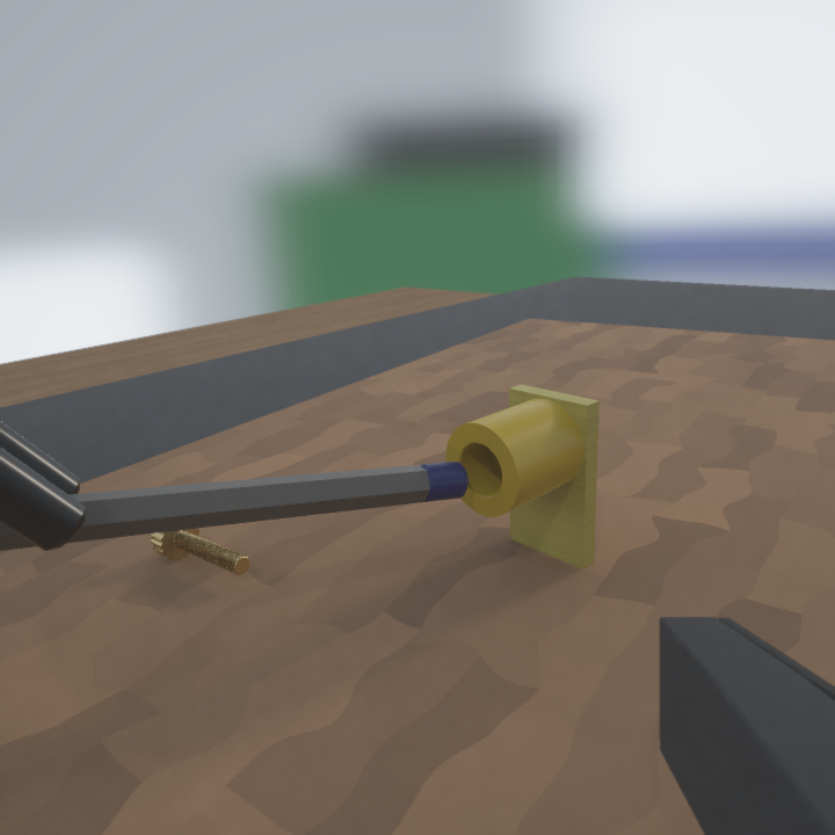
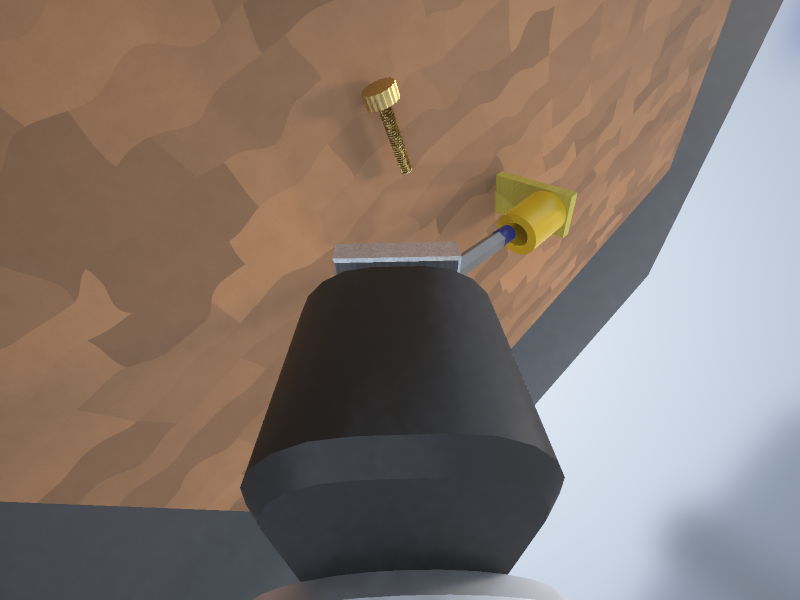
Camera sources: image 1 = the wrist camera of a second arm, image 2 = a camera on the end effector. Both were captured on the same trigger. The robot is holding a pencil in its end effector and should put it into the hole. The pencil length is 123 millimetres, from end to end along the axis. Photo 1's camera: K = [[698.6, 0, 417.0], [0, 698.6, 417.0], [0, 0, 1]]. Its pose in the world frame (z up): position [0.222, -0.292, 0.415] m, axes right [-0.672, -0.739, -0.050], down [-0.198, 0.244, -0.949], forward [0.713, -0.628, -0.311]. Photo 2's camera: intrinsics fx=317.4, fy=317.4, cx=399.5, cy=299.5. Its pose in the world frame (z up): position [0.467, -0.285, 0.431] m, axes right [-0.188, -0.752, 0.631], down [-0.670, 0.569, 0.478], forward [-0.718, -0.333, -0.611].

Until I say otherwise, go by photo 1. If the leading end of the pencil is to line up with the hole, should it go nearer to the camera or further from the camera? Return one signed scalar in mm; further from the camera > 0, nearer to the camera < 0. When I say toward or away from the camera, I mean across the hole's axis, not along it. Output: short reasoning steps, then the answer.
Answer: Photo 1: leading end at (460, 479), hole at (480, 470)
Photo 2: leading end at (507, 232), hole at (515, 234)
Let g be the gap along the axis, d the offset away from photo 1's camera, and s the offset downward in photo 1
s ≈ 0.1 mm
In photo 1 it looks 6.0 mm out along the axis: 0.74 g + 0.67 d = 6.0
In photo 2 it looks 2.5 mm out along the axis: 0.74 g - 0.25 d + 0.62 s = 2.5
Solving: g = 4.6 mm, d = 3.9 mm
Answer: -3.9
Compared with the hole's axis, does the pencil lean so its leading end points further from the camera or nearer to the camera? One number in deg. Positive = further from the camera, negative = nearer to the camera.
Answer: -8
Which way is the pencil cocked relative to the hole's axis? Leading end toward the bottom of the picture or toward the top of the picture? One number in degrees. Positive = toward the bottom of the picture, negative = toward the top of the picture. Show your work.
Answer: Leading end at (460, 479)
50 mm back along its center line: (283, 497)
If it were straight, that would be at (308, 544)
The difference has a component of 54.4 px toward the top of the picture
At about 4.25 px/mm, that's 54.4 / 4.25 = 12.8 mm
Its tail end leans asin(12.8 / 50) = 15° that way, so its leading end points toward the bottom of the picture
Answer: 15
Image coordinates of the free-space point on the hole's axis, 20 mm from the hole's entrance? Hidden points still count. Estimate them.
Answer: (427, 493)
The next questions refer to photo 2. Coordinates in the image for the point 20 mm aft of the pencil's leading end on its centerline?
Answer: (490, 244)
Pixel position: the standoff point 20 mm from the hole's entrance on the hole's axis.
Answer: (493, 252)
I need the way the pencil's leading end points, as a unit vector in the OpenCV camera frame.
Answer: [0.67, -0.45, 0.59]
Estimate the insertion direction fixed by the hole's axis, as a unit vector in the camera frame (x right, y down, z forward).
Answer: [0.75, -0.57, 0.33]
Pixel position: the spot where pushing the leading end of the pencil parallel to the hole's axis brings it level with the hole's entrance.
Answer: (512, 228)
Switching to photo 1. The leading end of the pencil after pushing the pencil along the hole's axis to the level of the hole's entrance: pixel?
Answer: (471, 474)
